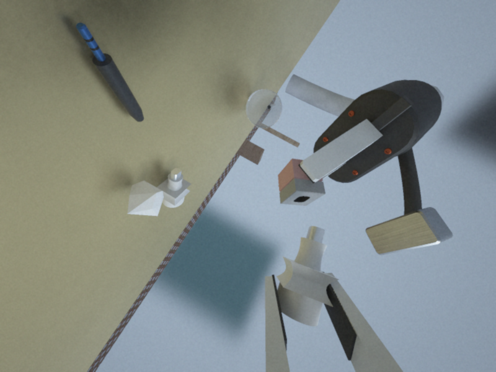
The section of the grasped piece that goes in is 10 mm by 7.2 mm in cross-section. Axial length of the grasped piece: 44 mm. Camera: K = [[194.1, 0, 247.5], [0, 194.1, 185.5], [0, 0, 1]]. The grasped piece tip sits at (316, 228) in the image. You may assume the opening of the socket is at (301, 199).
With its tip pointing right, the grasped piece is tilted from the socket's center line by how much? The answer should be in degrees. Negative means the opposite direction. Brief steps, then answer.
Tip at (316, 228)
30 mm back along its center line: (302, 283)
If it were straight, that would be at (326, 288)
The difference has a component of 23.8 px left
At about 2.06 px/mm, that's 23.8 / 2.06 = 11.6 mm
Its back end leans asin(11.6 / 30) = 23° that way, so its tip points right
Answer: 23

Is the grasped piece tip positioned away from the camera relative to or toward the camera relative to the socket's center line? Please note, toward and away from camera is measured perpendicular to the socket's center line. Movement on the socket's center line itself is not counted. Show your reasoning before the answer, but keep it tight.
Tip at (316, 228), socket at (301, 199)
Gap along the axis ≈ 21.9 mm
Pushed straight in, it lands at (311, 192)
Its miss has a component of 6.0 px toward the camera
Scale that way ≈ 0.56 px/mm
Offset = 6.0 / 0.56 = 10.7 mm
Answer: toward

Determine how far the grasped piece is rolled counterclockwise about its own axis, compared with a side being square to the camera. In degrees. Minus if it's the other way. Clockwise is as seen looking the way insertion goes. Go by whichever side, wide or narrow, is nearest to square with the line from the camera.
-16
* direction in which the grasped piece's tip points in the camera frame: [0.34, -0.91, 0.24]
